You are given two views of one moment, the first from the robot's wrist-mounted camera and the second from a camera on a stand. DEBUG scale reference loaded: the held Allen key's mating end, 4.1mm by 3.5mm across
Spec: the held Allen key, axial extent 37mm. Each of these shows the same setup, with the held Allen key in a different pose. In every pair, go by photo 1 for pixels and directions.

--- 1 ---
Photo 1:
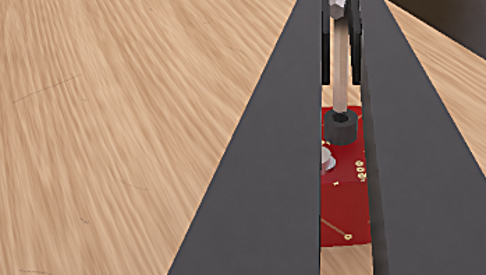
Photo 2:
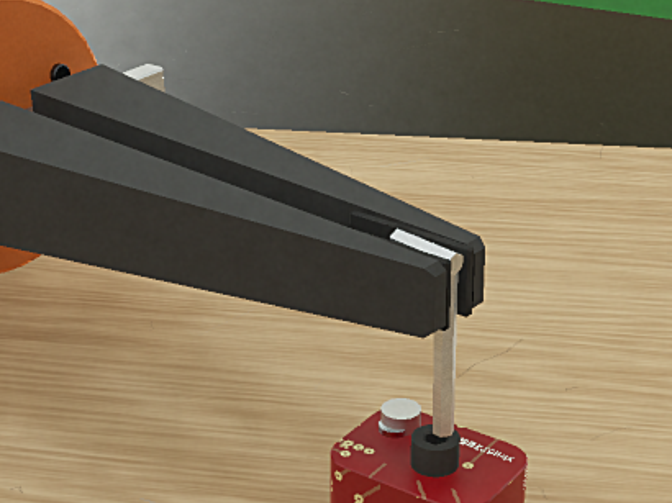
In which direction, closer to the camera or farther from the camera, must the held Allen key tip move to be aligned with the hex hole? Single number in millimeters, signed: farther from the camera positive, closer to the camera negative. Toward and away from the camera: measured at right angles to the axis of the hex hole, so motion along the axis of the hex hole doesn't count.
-1.5

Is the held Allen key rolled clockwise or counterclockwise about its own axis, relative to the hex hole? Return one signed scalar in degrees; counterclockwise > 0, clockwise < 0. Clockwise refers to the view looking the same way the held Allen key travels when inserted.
-13

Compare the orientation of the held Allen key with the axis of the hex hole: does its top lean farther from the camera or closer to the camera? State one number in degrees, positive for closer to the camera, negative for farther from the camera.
1

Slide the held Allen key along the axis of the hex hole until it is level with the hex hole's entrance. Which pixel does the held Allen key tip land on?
x=340, y=114

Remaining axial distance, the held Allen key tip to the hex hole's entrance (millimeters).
1.6 mm

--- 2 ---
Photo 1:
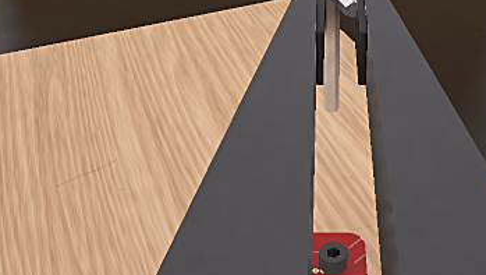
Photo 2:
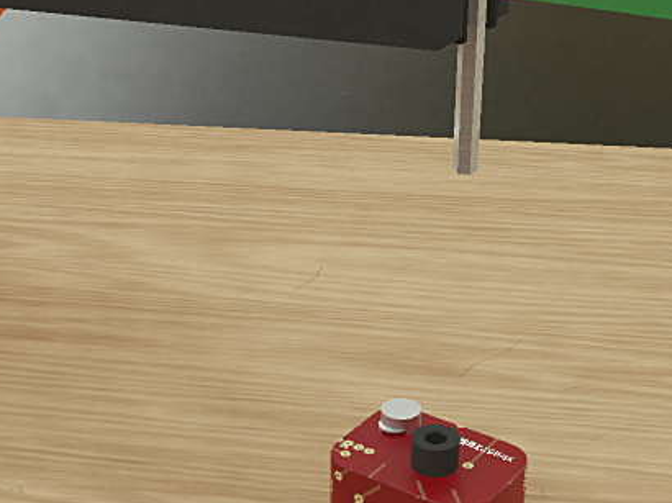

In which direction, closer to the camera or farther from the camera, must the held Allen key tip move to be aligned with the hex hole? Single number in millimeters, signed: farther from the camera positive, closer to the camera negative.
-3.0

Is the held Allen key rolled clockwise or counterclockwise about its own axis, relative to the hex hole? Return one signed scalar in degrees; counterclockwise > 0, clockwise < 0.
23

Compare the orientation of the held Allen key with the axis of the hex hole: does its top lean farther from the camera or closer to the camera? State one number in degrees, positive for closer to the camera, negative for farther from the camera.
0

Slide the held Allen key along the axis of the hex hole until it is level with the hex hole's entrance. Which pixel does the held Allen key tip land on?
x=330, y=244

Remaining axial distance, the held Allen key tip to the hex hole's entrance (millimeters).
52.4 mm

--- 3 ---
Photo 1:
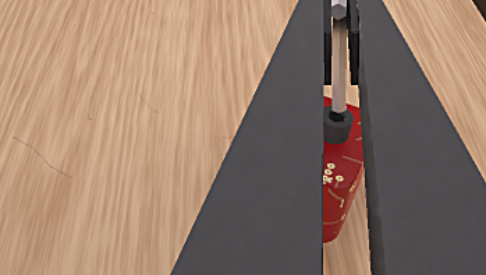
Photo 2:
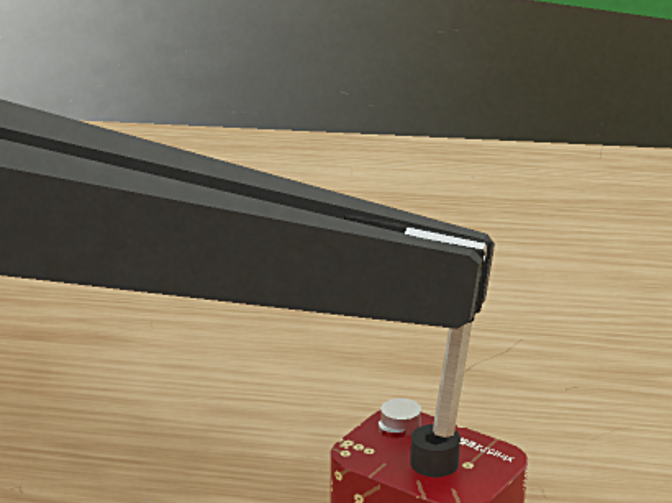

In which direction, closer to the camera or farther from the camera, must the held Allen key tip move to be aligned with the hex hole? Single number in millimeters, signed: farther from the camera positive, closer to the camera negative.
-1.5

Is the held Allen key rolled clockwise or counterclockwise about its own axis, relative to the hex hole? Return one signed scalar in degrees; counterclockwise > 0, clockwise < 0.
14

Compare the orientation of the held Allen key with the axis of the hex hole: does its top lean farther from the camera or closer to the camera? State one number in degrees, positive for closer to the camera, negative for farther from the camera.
-2

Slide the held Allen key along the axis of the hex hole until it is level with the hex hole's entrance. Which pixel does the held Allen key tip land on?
x=338, y=112

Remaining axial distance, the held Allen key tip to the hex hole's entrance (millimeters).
1.3 mm

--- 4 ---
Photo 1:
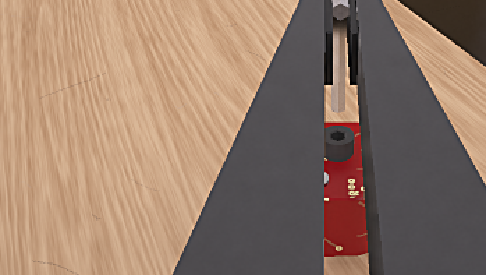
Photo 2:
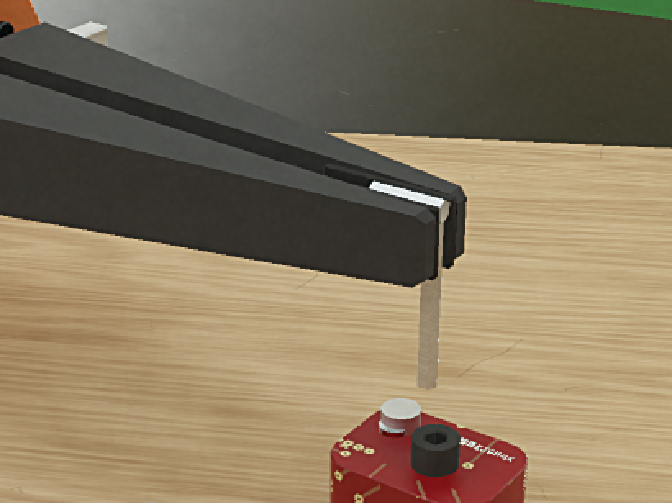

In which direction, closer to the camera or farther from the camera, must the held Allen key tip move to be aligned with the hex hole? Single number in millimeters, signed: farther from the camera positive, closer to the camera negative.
2.2

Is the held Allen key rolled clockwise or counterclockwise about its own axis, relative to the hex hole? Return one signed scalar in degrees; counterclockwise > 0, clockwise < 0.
0

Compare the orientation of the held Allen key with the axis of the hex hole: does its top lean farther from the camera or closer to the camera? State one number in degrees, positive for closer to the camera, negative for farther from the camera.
0

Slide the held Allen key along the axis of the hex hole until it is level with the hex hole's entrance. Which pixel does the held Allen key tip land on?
x=337, y=140

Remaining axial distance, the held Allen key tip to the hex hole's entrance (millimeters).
10.3 mm

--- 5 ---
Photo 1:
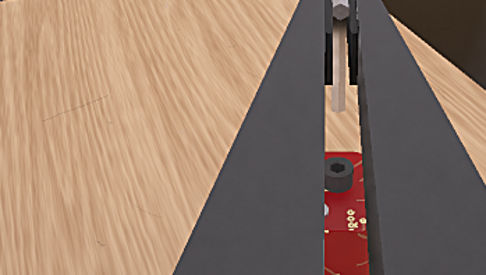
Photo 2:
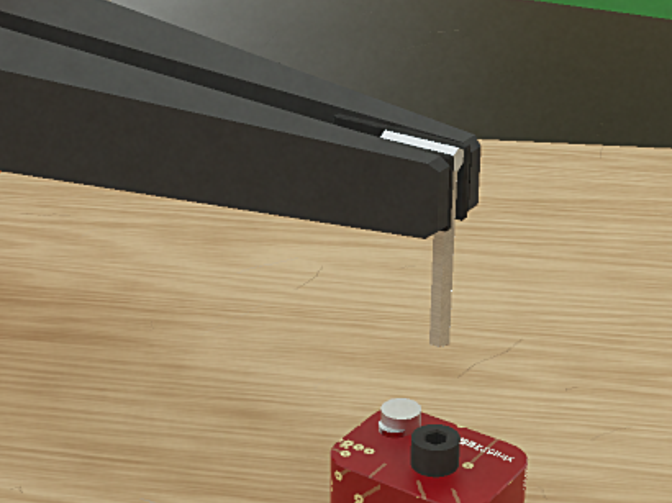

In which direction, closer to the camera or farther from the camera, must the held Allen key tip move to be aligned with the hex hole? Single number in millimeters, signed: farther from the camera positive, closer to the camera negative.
0.0

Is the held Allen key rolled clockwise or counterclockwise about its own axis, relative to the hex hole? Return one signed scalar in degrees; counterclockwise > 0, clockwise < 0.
0

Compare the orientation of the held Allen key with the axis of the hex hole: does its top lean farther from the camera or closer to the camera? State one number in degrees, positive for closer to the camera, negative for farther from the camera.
0

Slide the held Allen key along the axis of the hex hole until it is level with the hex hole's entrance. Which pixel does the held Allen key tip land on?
x=337, y=166

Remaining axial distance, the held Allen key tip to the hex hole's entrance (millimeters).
19.9 mm
